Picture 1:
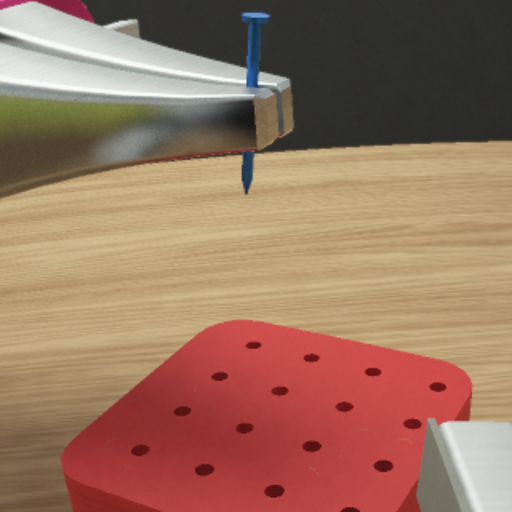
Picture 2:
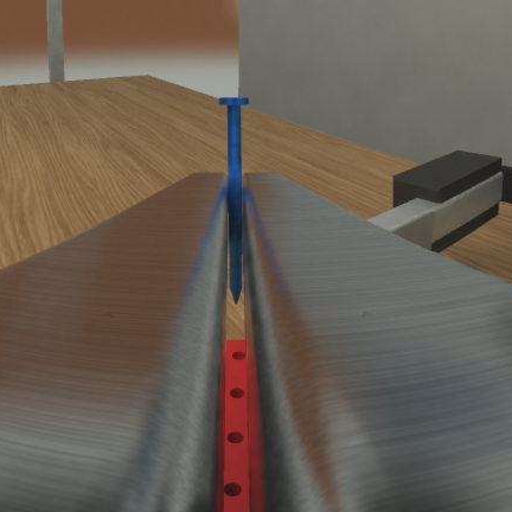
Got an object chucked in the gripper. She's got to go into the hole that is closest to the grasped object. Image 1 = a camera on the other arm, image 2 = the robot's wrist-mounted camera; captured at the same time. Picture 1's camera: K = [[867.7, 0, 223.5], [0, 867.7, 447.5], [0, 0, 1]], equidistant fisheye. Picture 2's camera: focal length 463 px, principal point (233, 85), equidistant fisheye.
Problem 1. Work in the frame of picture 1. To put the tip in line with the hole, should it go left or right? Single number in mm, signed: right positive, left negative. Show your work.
Tip at (246, 194), hole at (280, 390)
Gap along the axis ≈ 42.7 mm
Pushed straight in, it lands at (261, 387)
Its miss has a component of 18.0 px left
Scale that way ≈ 4.77 px/mm
Offset = 18.0 / 4.77 = 3.8 mm
=> 3.8

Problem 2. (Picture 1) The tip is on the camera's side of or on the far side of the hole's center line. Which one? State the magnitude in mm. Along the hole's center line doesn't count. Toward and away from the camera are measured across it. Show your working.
Picture 1: tip at (246, 194), hole at (280, 390)
Picture 2: tip at (236, 303), hole at (235, 437)
Let g be the gap along the axis, d the offset away from picture 1's camera, and s the offset to the right in picture 1
s ≈ -3.8 mm
In picture 1 it looks 37.1 mm out along the axis: 0.84 g + 0.54 d + 0.01 s = 37.1
In picture 2 it looks 0.1 mm across the axis (right is positive): -0.87 d - 0.49 s = 0.1
Solving: g = 42.9 mm, d = 2.0 mm
=> Far side, 2.0 mm

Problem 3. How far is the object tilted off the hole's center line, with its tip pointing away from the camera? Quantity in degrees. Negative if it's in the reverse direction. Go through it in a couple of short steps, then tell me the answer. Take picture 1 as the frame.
Tip at (246, 194)
30 mm back along its center line: (254, 39)
If it were straight, that would be at (232, 37)
The difference has a component of 1.5 px towards the camera
At about 0.87 px/mm, that's 1.5 / 0.87 = 1.7 mm
Its tail end leans asin(1.7 / 30) = 3° that way, so its tip points away from the camera
=> 3

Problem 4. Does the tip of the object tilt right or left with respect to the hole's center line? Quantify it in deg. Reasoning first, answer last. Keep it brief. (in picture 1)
Tip at (246, 194)
30 mm back along its center line: (254, 39)
If it were straight, that would be at (232, 37)
The difference has a component of 22.1 px right
At about 5.78 px/mm, that's 22.1 / 5.78 = 3.8 mm
Its tail end leans asin(3.8 / 30) = 7° that way, so its tip points left
=> Left, 7 deg
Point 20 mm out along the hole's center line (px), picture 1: (274, 305)
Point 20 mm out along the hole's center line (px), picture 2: (235, 379)
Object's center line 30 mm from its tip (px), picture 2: (234, 126)
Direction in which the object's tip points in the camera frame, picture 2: [0.01, 1.00, 0.01]
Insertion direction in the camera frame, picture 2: [0.00, 0.99, 0.15]
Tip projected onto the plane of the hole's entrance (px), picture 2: (235, 451)
